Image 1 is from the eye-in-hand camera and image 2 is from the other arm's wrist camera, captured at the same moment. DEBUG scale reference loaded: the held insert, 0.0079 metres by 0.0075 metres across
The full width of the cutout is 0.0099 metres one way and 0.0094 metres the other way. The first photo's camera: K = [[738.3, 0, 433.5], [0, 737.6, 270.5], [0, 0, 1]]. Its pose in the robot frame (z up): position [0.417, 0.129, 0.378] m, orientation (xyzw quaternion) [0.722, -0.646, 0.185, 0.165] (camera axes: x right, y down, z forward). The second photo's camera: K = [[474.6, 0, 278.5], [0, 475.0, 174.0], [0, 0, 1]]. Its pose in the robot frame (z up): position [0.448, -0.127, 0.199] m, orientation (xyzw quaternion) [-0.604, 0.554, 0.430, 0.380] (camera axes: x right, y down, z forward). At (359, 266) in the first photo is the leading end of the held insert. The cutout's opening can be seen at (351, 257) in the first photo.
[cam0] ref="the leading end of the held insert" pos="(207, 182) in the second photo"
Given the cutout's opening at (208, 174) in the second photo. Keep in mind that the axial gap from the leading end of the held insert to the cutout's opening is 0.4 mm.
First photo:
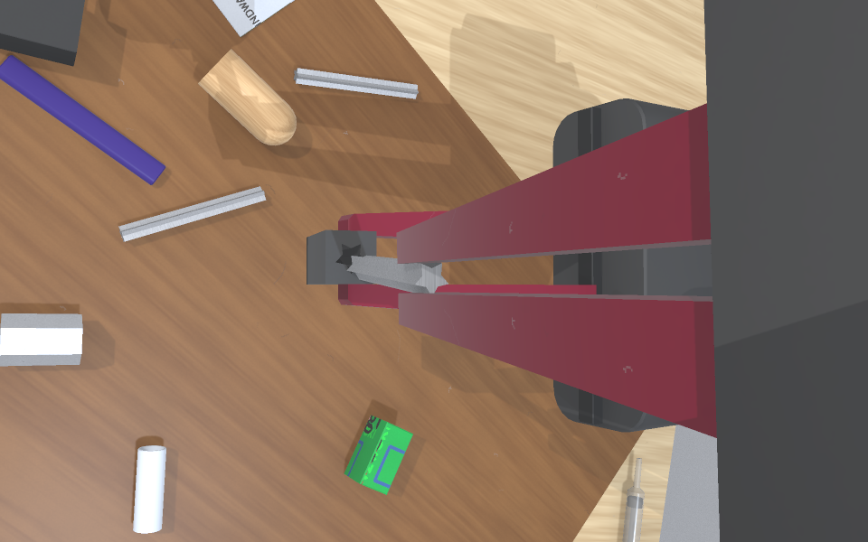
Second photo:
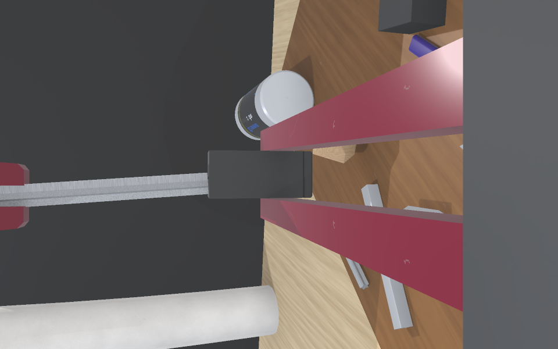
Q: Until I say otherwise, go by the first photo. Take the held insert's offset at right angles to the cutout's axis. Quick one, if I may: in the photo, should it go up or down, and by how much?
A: Up, 2.8 mm
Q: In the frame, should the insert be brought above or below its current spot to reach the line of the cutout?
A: Above
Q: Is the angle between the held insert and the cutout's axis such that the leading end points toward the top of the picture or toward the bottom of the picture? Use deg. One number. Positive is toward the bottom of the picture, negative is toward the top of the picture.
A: -4
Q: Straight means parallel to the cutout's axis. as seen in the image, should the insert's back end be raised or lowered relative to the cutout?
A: it should be raised.
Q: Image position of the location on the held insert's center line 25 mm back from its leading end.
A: (379, 269)
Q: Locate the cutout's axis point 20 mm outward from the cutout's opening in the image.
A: (366, 254)
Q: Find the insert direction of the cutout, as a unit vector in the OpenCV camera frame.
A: [-0.33, 0.02, 0.95]
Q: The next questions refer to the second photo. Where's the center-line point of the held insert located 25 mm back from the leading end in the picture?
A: (134, 187)
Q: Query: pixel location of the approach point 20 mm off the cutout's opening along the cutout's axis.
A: (151, 174)
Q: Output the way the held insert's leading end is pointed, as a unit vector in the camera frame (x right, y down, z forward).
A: [0.98, -0.06, 0.18]
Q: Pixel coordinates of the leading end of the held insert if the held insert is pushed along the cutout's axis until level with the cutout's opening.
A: (208, 182)
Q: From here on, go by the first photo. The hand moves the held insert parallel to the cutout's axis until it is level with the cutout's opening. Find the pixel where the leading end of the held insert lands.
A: (358, 266)
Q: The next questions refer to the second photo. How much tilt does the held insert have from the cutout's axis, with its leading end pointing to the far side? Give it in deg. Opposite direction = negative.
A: 0
